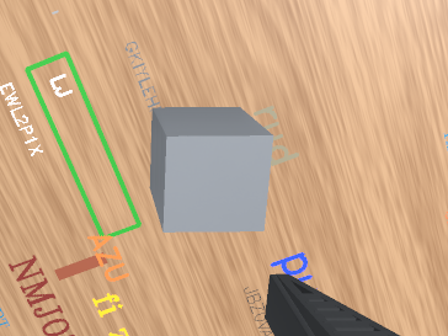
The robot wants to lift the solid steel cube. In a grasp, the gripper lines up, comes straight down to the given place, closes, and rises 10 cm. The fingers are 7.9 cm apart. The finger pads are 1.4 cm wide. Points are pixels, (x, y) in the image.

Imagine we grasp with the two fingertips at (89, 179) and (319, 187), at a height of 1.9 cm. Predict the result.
It's held firmly, and lifts cleanly.
